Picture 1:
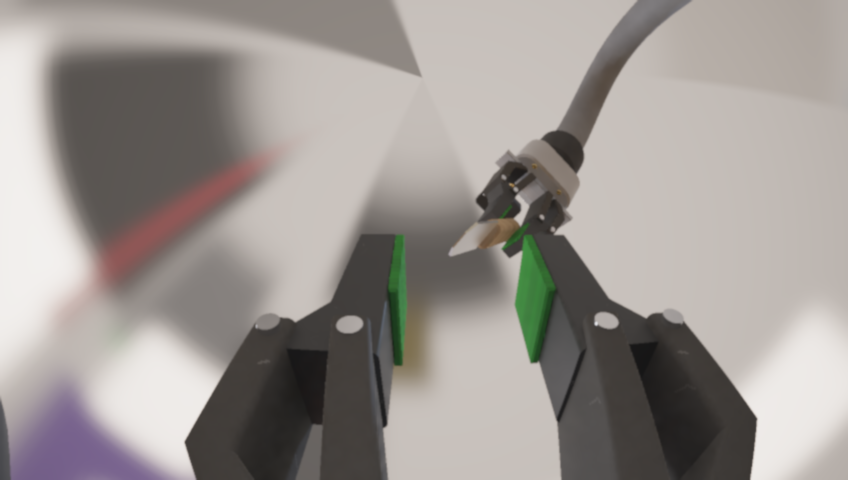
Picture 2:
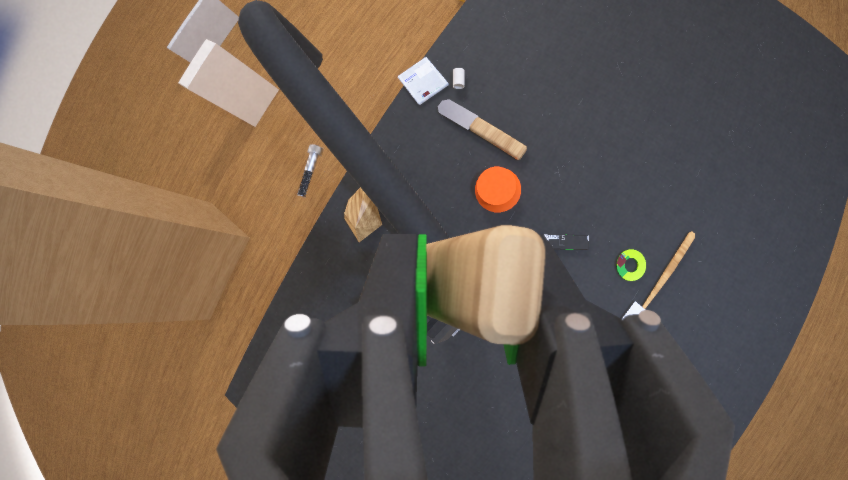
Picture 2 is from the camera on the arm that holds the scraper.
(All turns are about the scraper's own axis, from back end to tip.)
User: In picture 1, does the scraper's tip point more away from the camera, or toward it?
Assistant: toward
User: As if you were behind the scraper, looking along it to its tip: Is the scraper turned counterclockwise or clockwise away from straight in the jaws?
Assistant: clockwise
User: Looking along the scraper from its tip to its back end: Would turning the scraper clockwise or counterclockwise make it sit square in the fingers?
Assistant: clockwise
